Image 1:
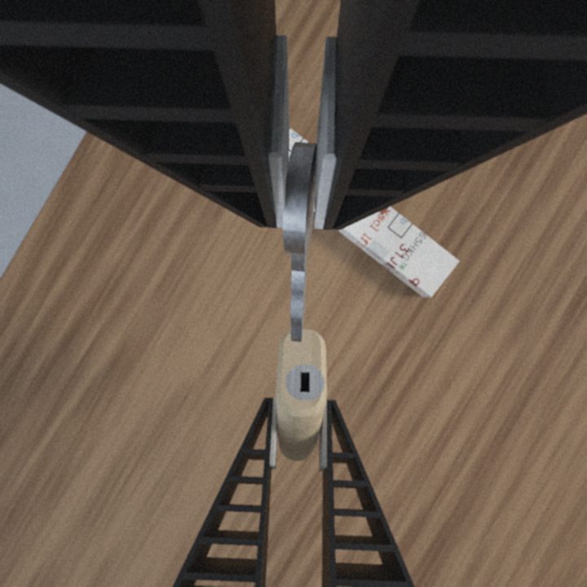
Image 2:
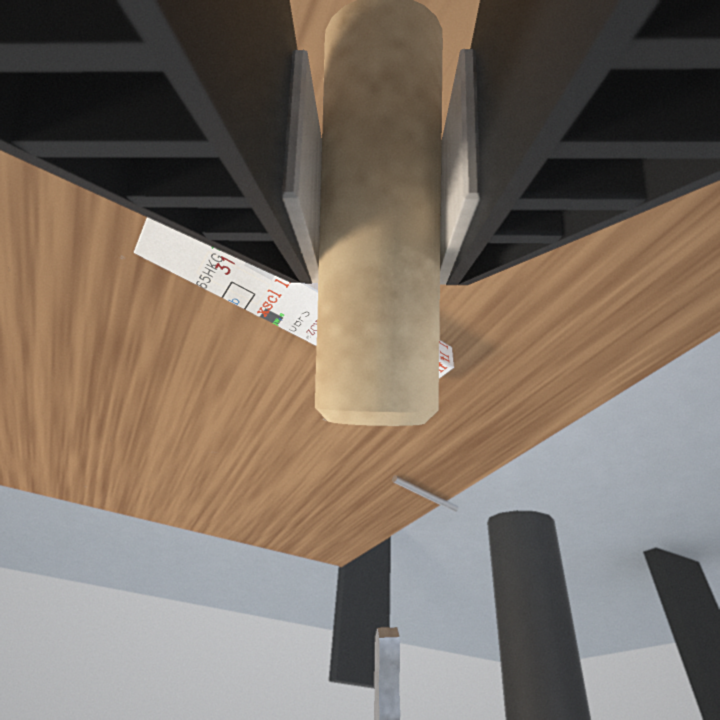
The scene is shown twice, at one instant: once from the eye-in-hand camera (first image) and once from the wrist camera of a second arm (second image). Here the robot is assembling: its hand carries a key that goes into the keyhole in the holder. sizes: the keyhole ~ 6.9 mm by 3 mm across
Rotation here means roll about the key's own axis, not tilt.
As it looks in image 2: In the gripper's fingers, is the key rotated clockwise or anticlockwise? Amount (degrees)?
anticlockwise, 6°
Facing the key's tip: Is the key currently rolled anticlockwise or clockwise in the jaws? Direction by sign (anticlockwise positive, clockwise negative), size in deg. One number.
6
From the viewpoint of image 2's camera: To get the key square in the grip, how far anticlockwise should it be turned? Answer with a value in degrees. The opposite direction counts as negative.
-6
